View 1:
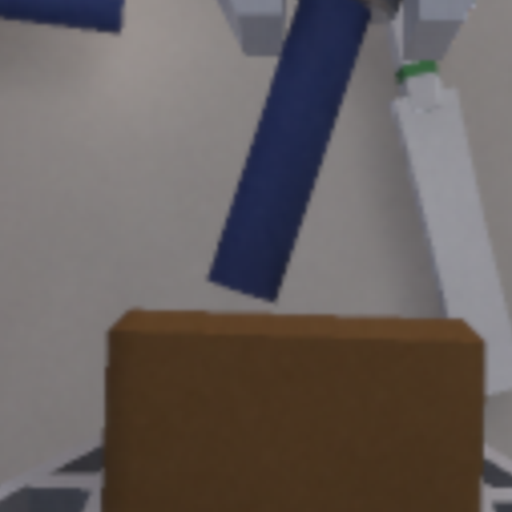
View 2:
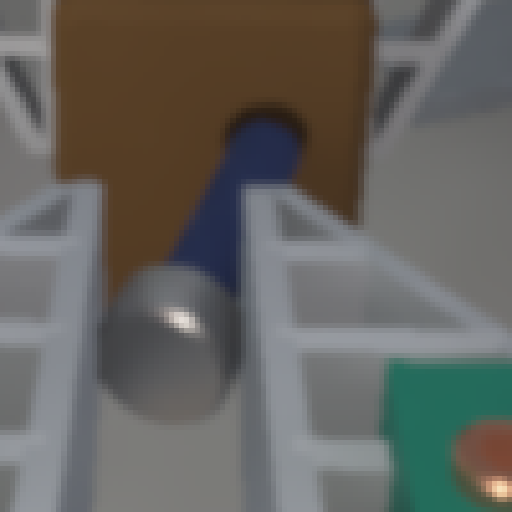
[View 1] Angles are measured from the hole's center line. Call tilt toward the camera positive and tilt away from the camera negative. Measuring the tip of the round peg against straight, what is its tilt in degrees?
-3°
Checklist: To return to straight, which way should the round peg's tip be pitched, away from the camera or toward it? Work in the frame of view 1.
The tip should be pitched 3° toward the camera.
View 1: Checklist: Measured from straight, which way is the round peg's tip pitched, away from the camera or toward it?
The tip is pitched 3° away from the camera.
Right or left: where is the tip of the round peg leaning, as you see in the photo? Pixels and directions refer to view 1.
left
